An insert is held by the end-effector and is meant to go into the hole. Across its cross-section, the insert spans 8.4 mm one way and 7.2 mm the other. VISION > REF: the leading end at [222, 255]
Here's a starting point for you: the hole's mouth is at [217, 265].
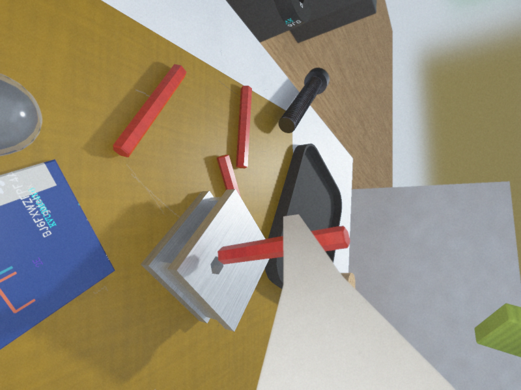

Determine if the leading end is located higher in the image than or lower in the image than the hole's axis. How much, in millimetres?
5 mm higher
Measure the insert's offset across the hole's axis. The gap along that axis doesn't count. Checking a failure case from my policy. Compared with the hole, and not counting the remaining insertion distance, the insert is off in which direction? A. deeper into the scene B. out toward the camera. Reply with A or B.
B
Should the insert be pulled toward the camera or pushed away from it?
pushed
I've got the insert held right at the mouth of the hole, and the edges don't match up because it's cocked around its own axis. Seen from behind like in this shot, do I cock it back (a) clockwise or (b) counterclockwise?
b
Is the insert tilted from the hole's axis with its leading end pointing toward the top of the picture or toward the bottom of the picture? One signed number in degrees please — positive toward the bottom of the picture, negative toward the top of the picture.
11
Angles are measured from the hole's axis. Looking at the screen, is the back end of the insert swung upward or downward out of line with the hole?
upward
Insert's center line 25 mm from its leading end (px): [265, 248]
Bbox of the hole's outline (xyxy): [210, 256, 223, 274]
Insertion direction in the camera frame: [-0.83, 0.04, 0.55]
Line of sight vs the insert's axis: 48°
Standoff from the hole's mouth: 7 mm
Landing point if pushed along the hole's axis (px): [211, 254]
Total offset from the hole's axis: 7 mm
